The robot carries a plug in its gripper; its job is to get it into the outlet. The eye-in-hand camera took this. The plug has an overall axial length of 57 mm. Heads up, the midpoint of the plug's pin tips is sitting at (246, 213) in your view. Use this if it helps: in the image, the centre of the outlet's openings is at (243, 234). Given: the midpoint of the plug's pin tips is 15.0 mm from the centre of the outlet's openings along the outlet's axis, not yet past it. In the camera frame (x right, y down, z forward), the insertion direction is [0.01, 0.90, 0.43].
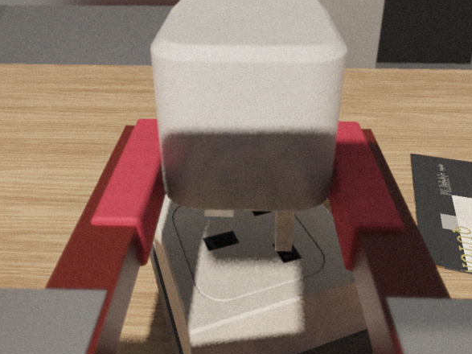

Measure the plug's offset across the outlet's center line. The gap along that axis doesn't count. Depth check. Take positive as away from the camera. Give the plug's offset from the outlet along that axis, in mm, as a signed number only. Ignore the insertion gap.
-8
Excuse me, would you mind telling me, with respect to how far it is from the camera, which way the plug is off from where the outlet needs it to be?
Too near the camera
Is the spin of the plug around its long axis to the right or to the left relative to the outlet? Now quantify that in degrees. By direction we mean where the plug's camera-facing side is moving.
Left, 22°
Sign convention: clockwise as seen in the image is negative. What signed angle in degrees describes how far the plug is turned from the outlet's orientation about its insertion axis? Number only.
-22
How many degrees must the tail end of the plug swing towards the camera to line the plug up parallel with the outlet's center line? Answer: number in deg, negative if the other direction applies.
-2
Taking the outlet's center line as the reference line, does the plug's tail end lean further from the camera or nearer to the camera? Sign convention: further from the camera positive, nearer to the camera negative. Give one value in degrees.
-2
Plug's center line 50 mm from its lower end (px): (248, 44)
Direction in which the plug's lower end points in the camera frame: [0.00, 0.89, 0.46]
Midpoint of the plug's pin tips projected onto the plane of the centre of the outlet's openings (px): (246, 254)
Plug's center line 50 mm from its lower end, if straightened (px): (247, 42)
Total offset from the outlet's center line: 8 mm
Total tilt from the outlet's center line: 2°
